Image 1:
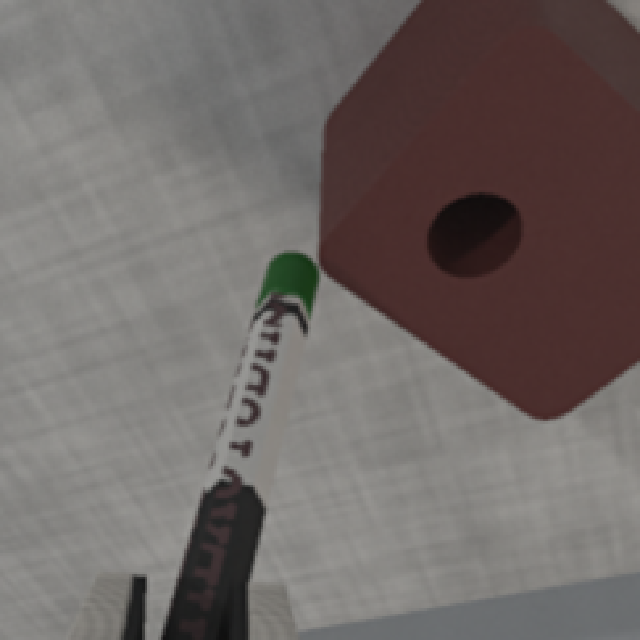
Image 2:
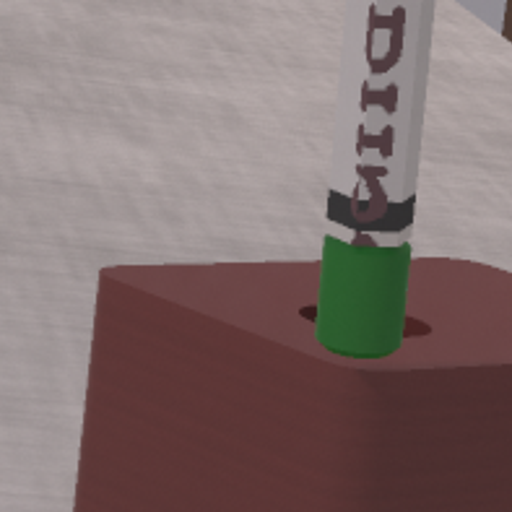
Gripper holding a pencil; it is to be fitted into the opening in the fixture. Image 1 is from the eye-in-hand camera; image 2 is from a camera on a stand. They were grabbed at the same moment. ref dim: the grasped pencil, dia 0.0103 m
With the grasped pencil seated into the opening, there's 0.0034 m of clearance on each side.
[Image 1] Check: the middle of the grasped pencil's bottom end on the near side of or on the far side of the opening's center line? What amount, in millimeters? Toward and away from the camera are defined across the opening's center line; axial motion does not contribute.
far side, 1 mm
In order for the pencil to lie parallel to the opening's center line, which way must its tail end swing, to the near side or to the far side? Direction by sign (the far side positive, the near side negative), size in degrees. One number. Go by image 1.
1.6
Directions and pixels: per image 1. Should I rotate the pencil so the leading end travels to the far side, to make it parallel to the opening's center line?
no
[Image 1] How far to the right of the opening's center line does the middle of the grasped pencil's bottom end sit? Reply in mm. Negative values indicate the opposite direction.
-33
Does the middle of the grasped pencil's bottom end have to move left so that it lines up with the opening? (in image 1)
no
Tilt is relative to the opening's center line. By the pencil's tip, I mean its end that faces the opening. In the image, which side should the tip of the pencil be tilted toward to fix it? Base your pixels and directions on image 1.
Left
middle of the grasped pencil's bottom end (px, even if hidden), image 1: [293, 272]
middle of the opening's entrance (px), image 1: [474, 236]
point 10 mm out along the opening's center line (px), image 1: [478, 268]
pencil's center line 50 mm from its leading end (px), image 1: [247, 451]
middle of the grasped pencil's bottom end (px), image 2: [357, 347]
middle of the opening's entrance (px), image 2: [365, 320]
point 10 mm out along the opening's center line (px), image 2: [375, 243]
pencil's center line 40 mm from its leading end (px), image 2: [389, 11]
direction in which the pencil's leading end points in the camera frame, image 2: [-0.13, 0.91, 0.39]
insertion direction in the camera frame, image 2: [-0.15, 0.94, 0.29]
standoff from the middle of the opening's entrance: 4 mm
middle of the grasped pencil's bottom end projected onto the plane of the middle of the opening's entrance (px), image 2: [353, 376]
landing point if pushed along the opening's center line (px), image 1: [294, 262]
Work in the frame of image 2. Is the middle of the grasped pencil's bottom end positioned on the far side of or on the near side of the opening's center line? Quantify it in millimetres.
near side, 33 mm
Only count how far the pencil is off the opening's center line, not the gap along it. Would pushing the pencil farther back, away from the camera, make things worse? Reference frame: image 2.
No
